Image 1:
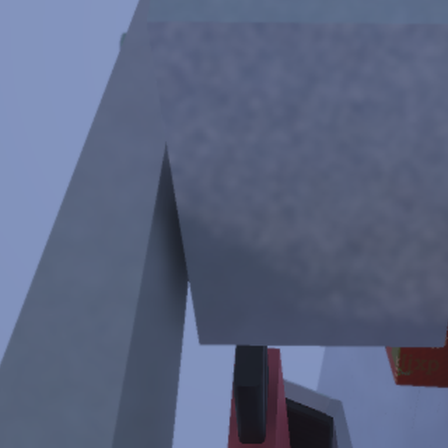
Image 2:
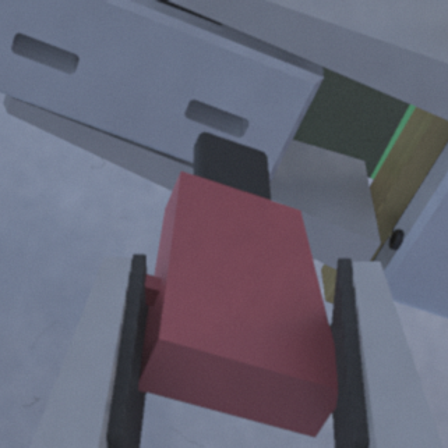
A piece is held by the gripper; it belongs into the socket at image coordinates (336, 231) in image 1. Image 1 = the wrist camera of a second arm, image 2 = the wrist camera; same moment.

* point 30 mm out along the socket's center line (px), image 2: [212, 199]
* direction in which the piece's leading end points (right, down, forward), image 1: [0.00, -0.73, -0.69]
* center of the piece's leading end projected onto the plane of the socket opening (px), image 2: [234, 61]
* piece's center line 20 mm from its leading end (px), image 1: [254, 412]
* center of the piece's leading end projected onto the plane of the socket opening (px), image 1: [237, 220]
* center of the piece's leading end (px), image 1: [249, 348]
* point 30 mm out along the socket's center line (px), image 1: [333, 345]
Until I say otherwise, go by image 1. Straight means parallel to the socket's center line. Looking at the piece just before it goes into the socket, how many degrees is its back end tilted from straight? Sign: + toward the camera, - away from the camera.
+3°
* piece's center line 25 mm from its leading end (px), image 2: [234, 235]
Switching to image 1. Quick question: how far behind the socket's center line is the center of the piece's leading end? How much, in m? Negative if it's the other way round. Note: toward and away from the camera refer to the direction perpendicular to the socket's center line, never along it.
0.0022
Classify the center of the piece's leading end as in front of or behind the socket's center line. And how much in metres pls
0.0022 m behind
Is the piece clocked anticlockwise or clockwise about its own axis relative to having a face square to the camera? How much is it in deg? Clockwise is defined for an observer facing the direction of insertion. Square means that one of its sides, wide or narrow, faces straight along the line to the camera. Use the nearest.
8° anticlockwise
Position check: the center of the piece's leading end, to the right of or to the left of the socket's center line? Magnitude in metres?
0.0126 m left
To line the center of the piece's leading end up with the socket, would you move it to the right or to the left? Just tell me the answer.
right
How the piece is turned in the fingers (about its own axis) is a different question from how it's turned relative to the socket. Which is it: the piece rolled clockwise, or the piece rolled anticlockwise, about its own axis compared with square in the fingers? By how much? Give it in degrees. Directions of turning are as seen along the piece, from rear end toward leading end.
21° clockwise
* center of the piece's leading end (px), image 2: [230, 151]
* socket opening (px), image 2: [216, 118]
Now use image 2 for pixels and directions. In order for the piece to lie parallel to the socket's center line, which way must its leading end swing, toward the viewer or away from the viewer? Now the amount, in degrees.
1° away
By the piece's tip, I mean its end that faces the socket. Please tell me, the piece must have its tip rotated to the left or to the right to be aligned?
To the right.
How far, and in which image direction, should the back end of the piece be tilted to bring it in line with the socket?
3° to the left
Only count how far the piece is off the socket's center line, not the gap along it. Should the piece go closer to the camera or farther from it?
Farther
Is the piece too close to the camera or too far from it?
Too close
